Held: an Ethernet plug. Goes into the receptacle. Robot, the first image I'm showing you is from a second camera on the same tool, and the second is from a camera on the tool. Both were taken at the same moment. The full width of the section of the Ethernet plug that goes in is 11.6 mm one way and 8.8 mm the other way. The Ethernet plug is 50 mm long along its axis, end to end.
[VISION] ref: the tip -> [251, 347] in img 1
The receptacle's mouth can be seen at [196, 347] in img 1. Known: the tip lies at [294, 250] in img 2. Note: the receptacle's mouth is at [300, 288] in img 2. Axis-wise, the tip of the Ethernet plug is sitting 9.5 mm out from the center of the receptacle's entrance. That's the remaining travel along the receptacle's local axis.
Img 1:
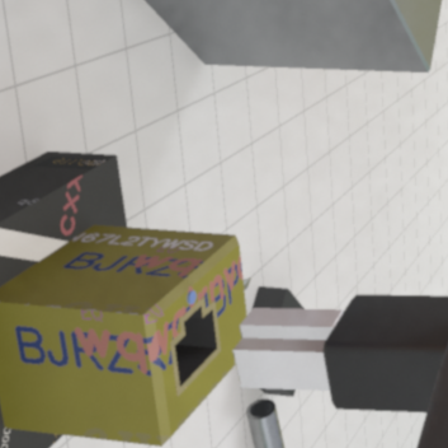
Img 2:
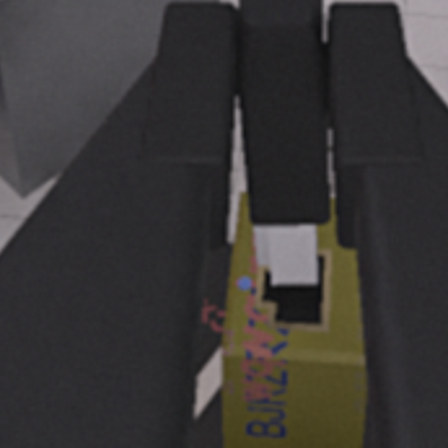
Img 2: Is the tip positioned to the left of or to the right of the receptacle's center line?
Left
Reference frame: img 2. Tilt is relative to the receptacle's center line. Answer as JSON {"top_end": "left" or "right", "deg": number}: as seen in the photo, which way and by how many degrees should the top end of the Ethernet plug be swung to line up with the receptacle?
{"top_end": "right", "deg": 3}
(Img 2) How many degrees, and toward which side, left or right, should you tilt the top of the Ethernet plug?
3 degrees, right
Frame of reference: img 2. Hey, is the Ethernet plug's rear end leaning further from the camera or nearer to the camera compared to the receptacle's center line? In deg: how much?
Further, 1°
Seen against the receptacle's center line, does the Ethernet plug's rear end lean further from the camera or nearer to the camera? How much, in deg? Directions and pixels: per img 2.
Further, 1°
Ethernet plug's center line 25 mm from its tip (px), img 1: [407, 351]
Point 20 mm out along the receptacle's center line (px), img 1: [316, 358]
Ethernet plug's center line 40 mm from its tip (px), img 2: [282, 54]
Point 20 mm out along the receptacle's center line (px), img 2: [303, 204]
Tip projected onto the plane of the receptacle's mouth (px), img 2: [293, 289]
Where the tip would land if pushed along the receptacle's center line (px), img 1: [194, 342]
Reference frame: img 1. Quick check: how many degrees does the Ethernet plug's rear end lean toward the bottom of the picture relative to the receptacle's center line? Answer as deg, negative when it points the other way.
-3
